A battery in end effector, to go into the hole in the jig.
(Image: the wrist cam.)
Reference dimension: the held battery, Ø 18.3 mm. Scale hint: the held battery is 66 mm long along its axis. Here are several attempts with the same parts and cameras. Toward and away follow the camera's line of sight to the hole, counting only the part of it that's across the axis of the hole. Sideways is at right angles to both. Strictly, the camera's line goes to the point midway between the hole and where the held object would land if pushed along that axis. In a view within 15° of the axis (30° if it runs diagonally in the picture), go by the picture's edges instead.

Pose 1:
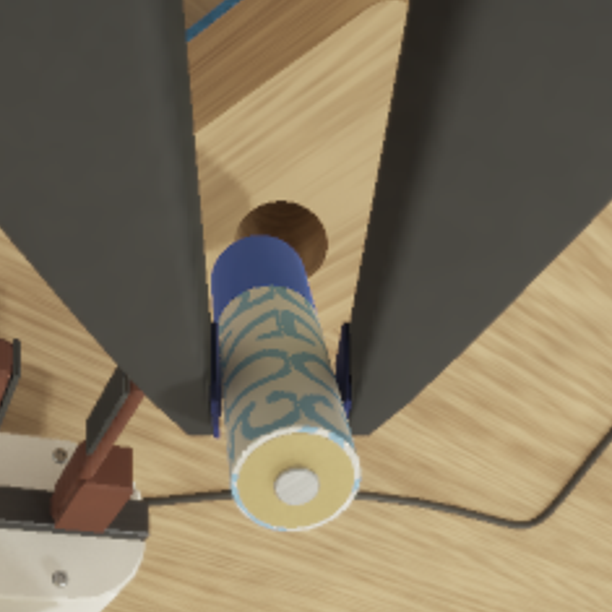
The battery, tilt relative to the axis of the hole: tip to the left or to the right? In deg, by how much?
Left, 6 degrees

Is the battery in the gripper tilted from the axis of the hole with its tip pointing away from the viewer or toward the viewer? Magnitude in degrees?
Away, 7 degrees

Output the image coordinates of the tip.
(257,280)

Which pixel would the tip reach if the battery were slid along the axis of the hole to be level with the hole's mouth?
(259,245)

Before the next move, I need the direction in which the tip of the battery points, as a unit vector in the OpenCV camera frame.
[-0.08, -0.65, 0.76]

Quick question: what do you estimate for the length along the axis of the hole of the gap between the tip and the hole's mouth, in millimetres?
13 mm

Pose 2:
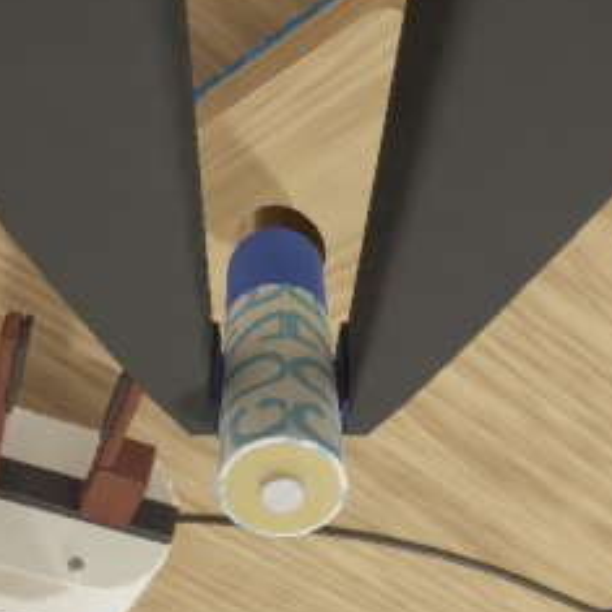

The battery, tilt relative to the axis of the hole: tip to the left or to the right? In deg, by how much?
Left, 14 degrees

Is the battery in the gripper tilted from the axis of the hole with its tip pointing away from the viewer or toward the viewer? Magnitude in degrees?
Away, 8 degrees

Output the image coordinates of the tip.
(275,272)

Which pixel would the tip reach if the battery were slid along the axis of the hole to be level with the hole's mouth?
(290,244)

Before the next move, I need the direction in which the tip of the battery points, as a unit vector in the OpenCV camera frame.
[0.00, -0.68, 0.73]

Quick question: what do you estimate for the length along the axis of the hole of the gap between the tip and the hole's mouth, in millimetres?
12 mm

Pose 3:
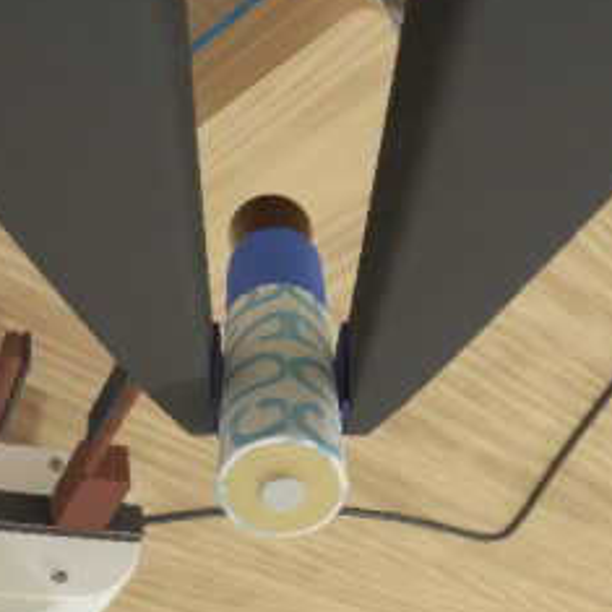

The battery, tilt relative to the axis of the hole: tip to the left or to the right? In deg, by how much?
Right, 1 degree

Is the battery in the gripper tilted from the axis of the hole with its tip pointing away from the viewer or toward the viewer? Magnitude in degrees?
0 degrees

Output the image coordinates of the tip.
(275,272)

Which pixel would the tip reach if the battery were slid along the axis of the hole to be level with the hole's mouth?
(269,201)

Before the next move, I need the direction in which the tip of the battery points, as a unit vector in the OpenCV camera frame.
[0.00, -0.68, 0.73]

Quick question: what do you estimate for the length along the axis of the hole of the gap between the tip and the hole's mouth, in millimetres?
33 mm

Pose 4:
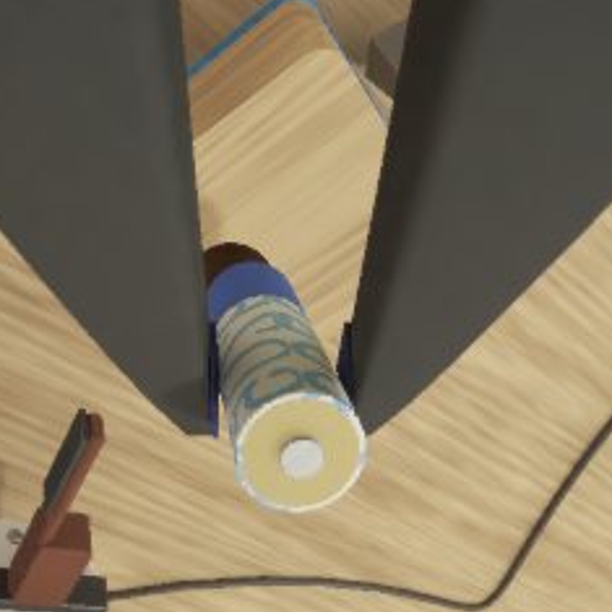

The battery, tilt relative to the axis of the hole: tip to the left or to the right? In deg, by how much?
Left, 4 degrees

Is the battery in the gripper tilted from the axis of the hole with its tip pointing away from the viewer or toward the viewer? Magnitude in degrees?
Away, 6 degrees

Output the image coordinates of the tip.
(250,308)

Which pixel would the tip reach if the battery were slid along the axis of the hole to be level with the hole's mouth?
(246,275)

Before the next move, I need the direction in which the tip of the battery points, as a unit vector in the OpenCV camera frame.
[-0.11, -0.52, 0.84]

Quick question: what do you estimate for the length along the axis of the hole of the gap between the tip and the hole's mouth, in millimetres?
16 mm

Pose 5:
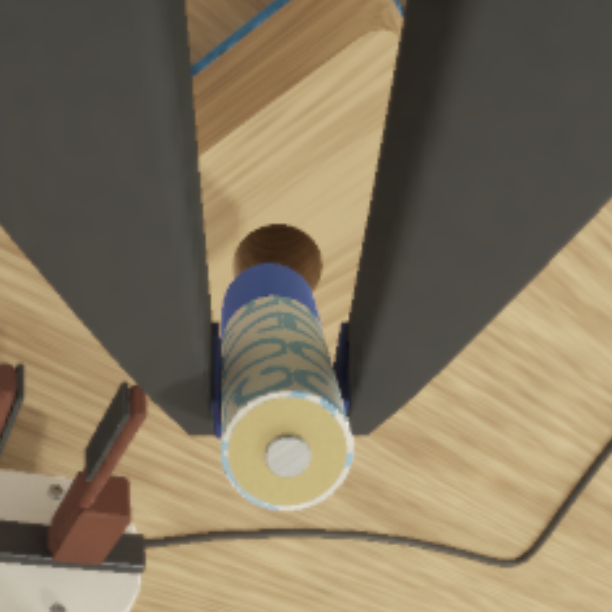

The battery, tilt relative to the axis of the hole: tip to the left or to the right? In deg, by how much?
Left, 2 degrees

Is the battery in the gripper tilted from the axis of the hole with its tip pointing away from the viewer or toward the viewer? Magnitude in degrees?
Away, 12 degrees

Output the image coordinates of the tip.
(268,309)

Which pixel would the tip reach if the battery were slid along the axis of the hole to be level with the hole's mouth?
(267,270)

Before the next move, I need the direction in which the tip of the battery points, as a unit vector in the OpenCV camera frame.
[-0.03, -0.52, 0.86]

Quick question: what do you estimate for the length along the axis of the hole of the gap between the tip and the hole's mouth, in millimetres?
17 mm

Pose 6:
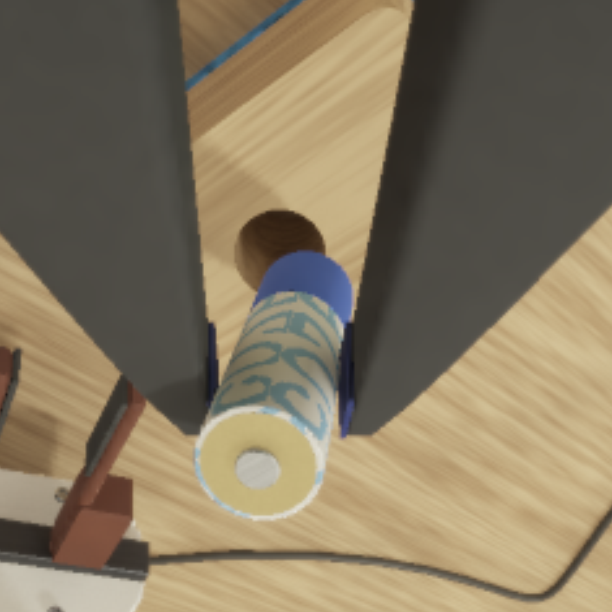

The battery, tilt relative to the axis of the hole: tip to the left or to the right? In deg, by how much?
Right, 5 degrees

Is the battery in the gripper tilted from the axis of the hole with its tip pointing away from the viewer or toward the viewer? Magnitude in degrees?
Away, 4 degrees

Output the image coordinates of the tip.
(306,297)

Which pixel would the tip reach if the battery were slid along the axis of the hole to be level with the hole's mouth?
(307,266)

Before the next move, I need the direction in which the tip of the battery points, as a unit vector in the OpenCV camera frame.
[0.15, -0.57, 0.81]

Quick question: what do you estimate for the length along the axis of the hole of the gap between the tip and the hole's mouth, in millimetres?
14 mm

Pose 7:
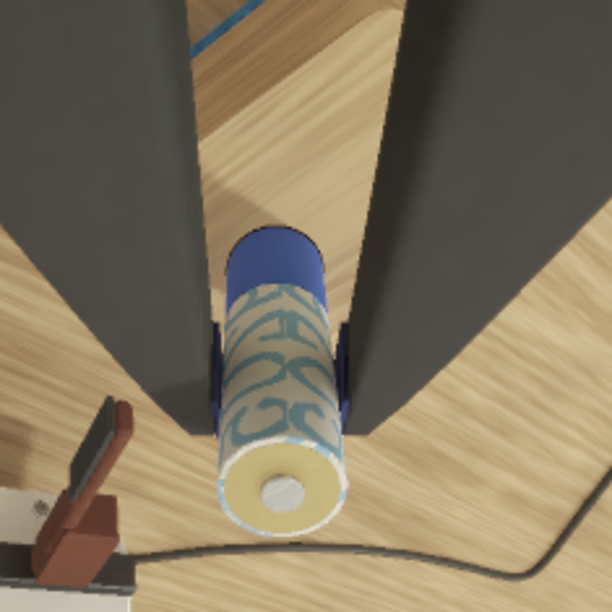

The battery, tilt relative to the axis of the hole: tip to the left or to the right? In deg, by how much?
0 degrees

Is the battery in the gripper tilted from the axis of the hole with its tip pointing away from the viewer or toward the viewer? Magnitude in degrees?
0 degrees

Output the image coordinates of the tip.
(275,272)

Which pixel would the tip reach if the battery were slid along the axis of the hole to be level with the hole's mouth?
(275,272)

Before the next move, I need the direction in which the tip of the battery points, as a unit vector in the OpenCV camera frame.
[0.00, -0.68, 0.73]

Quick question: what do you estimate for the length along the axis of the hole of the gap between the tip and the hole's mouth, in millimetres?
0 mm
